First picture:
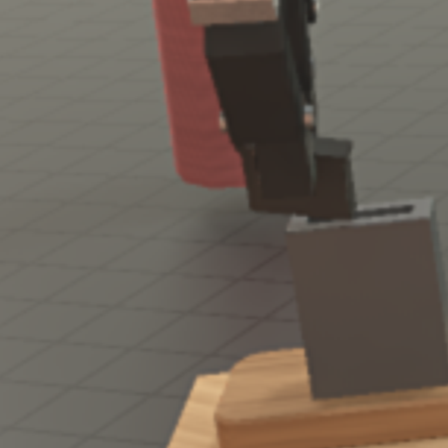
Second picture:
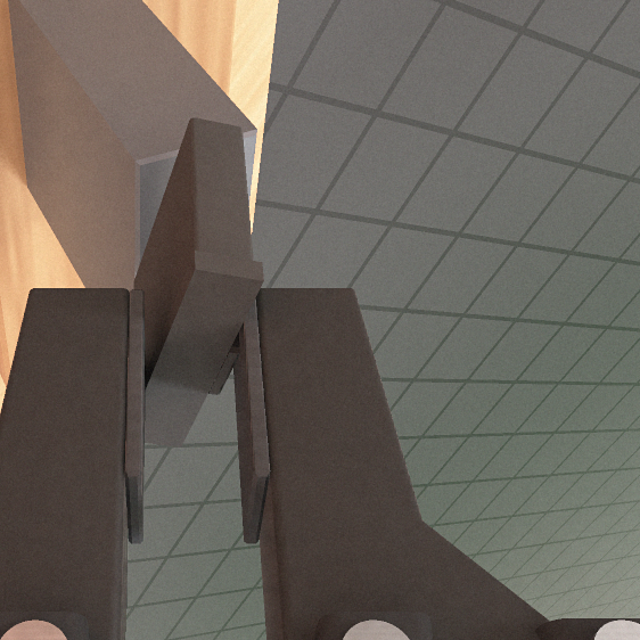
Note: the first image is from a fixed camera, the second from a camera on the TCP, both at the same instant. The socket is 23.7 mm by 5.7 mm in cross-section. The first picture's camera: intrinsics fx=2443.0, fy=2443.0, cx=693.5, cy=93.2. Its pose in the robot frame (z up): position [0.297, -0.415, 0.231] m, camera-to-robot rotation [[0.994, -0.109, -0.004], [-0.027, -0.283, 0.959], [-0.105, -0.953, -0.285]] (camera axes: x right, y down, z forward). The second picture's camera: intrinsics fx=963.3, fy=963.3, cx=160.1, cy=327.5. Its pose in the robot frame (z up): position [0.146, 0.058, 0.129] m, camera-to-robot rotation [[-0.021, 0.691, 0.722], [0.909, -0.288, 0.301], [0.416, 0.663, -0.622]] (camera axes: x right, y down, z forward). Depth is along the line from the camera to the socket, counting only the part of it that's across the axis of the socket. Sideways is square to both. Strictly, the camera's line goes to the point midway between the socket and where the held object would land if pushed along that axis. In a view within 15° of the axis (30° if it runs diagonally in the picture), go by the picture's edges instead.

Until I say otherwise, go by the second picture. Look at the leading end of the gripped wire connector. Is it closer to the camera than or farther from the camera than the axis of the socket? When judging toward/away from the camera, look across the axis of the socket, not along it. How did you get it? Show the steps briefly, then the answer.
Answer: The second picture: leading end at [183, 210], socket at [192, 264]
The first picture: leading end at [303, 209], socket at [360, 214]
Let g be the gap along the axis, d the offset away from the second picture's camera, and s the offset to the right in the second picture
s ≈ 2.5 mm
In the second picture it looks -4.8 mm out along the axis: 0.76 g + 0.65 d - 0.01 s = -4.8
In the first picture it looks -11.9 mm across the axis (right is positive): 0.94 d - 0.33 s = -11.9
Solving: g = 3.8 mm, d = -11.8 mm
Answer: Closer
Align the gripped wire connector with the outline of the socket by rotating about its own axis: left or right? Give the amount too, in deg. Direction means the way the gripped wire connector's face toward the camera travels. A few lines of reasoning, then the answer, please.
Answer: Across its leading end, its midline runs from [159, 205] to [208, 215]
Matched to the socket, that would run from [158, 209] to [208, 211]
So it's rolled about 12° right
Answer: Left, 12 degrees
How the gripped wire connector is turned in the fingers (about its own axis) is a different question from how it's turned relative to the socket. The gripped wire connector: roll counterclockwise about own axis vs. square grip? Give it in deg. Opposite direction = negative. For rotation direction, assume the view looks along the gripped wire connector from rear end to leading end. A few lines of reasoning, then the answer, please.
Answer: Across its leading end, its midline runs from [159, 205] to [208, 215]
Square in the fingers, that would run from [158, 210] to [209, 210]
So it's rolled about 14° clockwise
Answer: -14
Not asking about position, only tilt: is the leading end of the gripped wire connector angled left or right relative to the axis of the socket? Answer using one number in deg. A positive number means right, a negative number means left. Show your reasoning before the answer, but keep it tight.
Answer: Leading end at [183, 210]
10 mm back along its center line: [185, 285]
If it were straight, that would be at [230, 274]
The difference has a component of 43.4 px left
At about 10.86 px/mm, that's 43.4 / 10.86 = 4.0 mm
Its rear end leans asin(4.0 / 10) = 24° that way, so its leading end points right
Answer: 24
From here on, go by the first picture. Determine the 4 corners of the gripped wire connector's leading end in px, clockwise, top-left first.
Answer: [256, 196], [357, 207], [351, 222], [249, 211]
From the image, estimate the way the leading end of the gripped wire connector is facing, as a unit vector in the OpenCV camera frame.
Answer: [0.01, 0.76, 0.66]
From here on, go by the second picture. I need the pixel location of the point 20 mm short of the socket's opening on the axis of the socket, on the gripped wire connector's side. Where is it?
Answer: [281, 391]
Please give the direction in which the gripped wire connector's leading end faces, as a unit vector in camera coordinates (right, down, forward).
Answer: [0.00, -0.77, 0.64]
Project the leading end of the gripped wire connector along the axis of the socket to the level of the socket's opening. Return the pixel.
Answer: [168, 189]
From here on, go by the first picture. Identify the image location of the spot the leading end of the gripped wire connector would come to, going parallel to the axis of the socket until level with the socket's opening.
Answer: [306, 225]
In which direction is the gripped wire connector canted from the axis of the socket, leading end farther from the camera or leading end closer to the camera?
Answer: Farther
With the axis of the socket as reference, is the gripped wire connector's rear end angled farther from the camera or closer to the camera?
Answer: Closer
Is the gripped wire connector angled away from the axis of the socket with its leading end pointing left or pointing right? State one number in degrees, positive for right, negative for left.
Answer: 0
